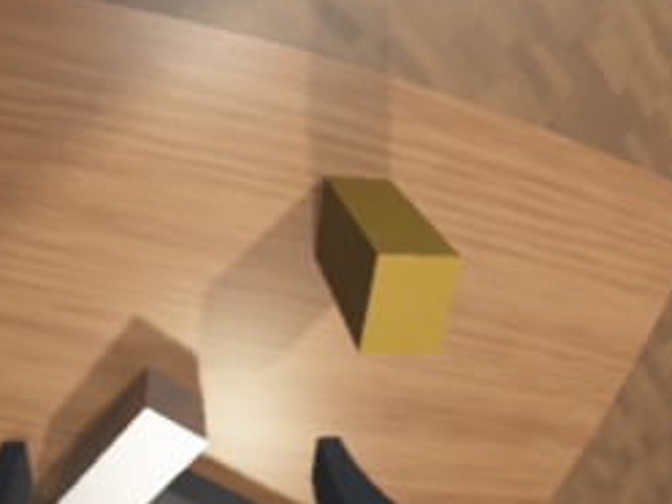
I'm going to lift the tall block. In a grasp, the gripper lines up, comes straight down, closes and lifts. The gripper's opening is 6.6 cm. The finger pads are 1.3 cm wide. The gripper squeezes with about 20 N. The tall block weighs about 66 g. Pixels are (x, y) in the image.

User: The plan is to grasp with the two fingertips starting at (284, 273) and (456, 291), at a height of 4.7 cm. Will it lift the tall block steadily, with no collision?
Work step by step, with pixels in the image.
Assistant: Way in: clear.
The fingers overlap it by 2.7 cm from their tips.
Width at the pads: 2.8 cm
Once gripped, the pads press on it head-on.
Weight: about 66 g
Center of mass: (377, 256), 0.6 cm horizontally from the middle of where it's gripped
The pads can hold that.
Answer: Yes.
